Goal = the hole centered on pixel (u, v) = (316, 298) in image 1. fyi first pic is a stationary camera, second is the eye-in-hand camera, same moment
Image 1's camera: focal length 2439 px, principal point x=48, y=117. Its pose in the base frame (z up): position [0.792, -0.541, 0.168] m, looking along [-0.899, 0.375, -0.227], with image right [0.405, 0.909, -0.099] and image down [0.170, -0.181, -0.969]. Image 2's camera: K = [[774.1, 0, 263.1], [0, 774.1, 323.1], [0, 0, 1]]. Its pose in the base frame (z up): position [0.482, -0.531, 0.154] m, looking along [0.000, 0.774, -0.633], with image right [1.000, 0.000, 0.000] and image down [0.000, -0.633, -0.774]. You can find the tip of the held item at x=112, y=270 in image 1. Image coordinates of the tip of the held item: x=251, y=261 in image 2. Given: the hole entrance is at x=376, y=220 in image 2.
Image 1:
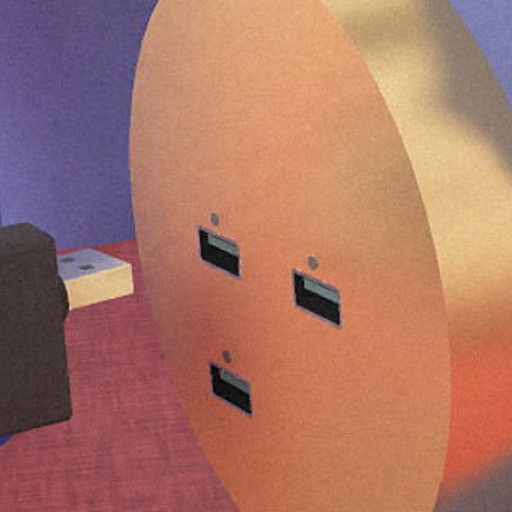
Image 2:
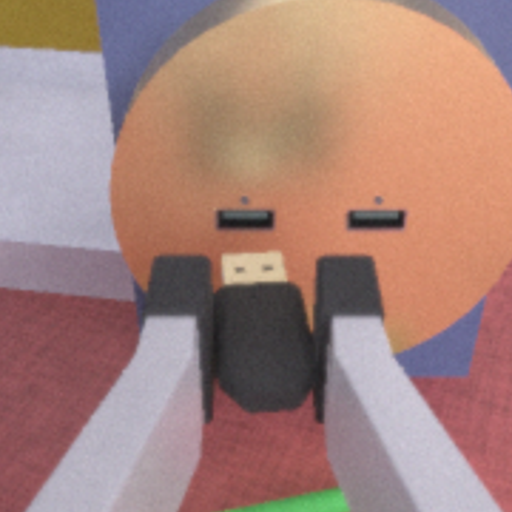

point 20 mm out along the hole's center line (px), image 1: x=189, y=329
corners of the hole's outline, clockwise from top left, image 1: x=293, y=271, x=338, y=292, x=340, y=325, x=296, y=304
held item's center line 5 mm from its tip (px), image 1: x=82, y=277
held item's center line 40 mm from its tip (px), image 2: x=272, y=401
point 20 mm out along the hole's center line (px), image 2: x=387, y=272
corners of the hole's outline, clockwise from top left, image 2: x=349, y=210, x=405, y=210, x=402, y=229, x=347, y=229
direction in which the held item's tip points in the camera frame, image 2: [-0.10, -0.63, 0.77]
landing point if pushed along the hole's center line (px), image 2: x=252, y=214
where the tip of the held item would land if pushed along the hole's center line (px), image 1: x=223, y=244
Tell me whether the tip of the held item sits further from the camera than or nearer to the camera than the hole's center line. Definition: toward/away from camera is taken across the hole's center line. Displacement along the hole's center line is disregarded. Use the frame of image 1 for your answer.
further
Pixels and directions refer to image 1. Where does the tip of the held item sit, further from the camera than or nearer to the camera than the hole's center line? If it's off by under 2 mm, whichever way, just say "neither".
further
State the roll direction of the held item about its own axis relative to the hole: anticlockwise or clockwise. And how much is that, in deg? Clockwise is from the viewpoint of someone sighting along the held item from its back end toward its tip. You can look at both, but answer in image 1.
0°
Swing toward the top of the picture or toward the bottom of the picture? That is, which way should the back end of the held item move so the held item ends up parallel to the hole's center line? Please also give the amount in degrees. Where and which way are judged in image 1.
up, 2°
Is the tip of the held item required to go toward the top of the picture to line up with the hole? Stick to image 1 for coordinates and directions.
no
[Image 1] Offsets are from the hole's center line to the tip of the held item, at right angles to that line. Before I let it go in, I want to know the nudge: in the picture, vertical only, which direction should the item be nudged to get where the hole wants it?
Down
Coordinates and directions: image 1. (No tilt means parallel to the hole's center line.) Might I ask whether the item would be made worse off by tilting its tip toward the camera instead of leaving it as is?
No
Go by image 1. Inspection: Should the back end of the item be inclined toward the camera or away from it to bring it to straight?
The back end should be inclined 5° away from the camera.
